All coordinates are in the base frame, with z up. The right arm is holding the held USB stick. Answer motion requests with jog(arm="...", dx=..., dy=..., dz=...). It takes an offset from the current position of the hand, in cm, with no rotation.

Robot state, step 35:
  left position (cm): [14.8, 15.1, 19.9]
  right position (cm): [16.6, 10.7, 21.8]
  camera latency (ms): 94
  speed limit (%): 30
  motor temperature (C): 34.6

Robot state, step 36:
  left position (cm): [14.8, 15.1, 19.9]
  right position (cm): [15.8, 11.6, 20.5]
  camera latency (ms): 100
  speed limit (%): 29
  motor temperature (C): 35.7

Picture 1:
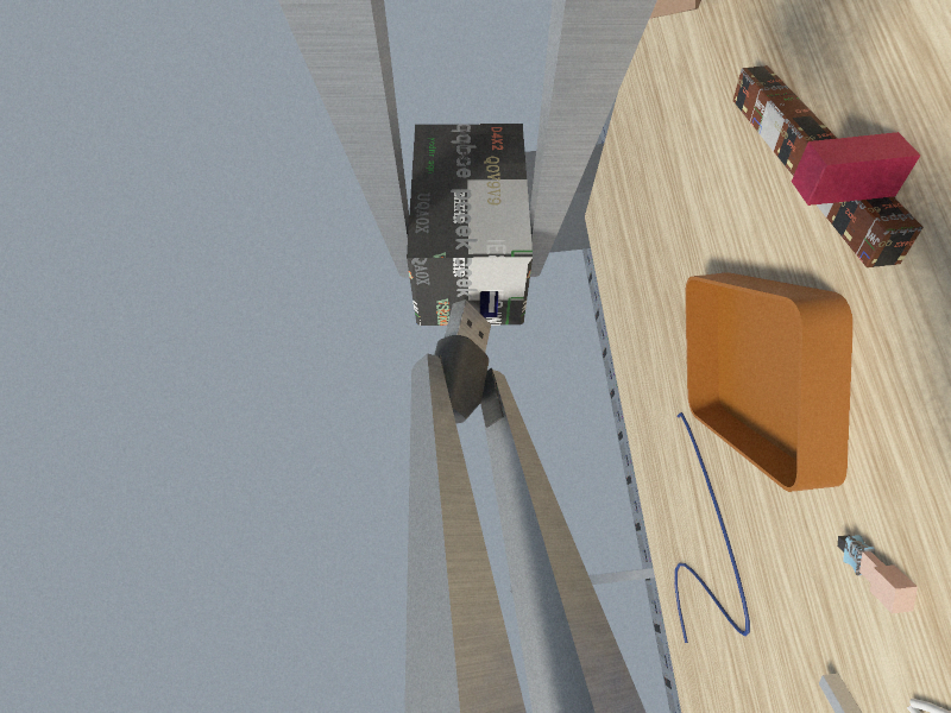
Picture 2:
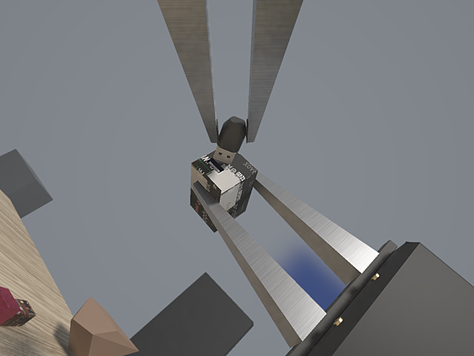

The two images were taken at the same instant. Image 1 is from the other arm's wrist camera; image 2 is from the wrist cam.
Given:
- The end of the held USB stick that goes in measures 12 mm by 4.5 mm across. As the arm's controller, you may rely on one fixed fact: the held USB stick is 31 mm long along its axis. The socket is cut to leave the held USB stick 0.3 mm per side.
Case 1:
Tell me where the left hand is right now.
[14.8, 15.1, 19.9]
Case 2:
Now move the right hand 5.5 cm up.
jog(arm="right", dx=0.0, dy=0.0, dz=5.5)
